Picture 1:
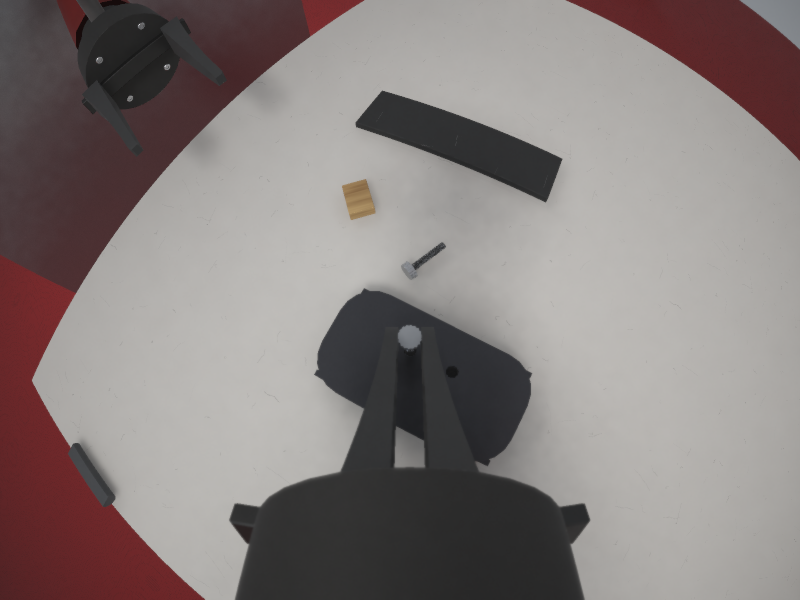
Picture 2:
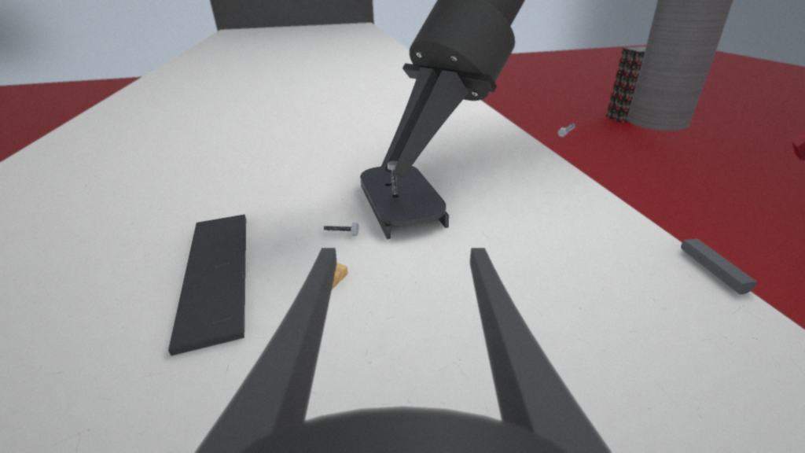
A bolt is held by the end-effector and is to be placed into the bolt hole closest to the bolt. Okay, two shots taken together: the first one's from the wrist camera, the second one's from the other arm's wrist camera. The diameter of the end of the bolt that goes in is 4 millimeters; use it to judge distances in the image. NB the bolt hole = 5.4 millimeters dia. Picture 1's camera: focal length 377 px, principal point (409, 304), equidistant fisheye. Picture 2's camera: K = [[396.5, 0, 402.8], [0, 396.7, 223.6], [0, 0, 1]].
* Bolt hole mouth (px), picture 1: (410, 350)
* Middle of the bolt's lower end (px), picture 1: (410, 347)
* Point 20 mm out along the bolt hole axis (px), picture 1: (409, 341)
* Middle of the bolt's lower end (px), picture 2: (394, 193)
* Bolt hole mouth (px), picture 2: (395, 196)
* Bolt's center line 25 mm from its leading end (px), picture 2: (393, 164)
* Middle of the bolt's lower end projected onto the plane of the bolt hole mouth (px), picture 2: (394, 196)
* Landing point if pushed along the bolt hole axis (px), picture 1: (410, 349)
